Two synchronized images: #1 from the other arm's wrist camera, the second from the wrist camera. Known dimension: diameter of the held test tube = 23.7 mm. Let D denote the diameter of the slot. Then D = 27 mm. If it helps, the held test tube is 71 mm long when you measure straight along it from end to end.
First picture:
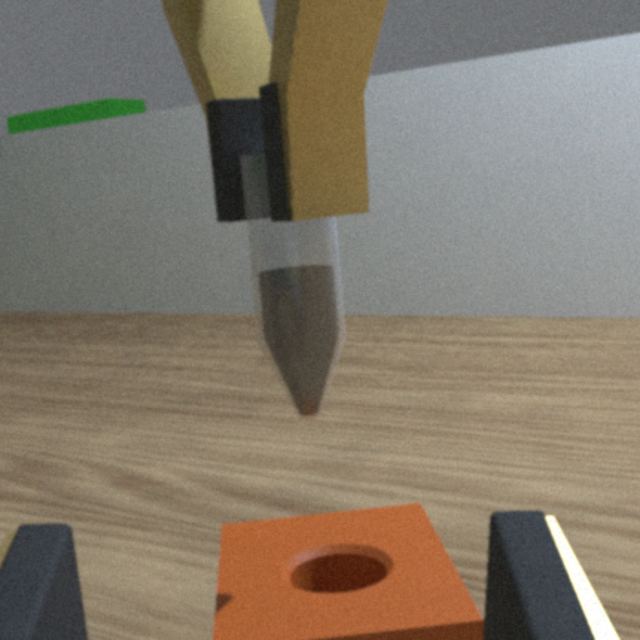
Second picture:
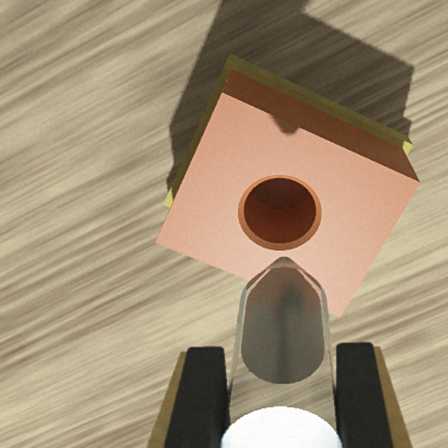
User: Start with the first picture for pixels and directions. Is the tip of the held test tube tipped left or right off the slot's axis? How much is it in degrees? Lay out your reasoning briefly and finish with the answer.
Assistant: Tip at (309, 416)
50 mm back along its center line: (292, 232)
If it were straight, that would be at (292, 232)
The difference has a component of 0.0 px right
At about 3.75 px/mm, that's 0.0 / 3.75 = 0.0 mm
Its rear end leans asin(0.0 / 50) = 0° that way
=> 0°
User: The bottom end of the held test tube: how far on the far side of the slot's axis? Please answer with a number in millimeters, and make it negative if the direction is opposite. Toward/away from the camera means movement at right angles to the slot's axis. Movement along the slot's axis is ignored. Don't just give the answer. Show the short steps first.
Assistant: The first picture: tip at (309, 416), slot at (337, 567)
The second picture: tip at (284, 265), slot at (279, 213)
Let g be the gap along the axis, d the offset away from the first picture's camera, and s the offset to the right in the first picture
s ≈ -4.0 mm
In the first picture it looks 39.1 mm out along the axis: 0.91 g + 0.41 d = 39.1
In the second picture it looks 1.9 mm across the axis (right is positive): 0.9 d - 0.44 s = 1.9
Solving: g = 42.9 mm, d = 0.2 mm
=> 0.2
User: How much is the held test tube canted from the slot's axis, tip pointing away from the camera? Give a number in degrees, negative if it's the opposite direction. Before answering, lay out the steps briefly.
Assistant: If it were straight, the held test tube would be seen about 75° from end-on
It's seen about 75° from end-on
Its rear end leans 75 - 75 = 0°
=> 0
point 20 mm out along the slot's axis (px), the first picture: (331, 496)
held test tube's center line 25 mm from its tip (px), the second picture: (283, 313)
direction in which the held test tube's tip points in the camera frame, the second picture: [0.00, -0.36, 0.93]
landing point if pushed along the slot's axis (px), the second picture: (285, 205)
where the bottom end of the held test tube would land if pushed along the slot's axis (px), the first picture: (322, 568)
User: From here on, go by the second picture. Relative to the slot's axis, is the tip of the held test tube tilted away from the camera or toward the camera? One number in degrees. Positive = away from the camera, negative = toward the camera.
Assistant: 0
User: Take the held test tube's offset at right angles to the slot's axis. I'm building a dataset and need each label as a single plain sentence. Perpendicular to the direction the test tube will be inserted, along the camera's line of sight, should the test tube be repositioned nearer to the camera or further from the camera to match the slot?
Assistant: It should be repositioned further from the camera.
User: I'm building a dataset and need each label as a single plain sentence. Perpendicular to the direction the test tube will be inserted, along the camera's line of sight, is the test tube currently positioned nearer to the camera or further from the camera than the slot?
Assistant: It is positioned nearer to the camera.
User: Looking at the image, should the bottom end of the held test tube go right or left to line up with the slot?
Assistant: left
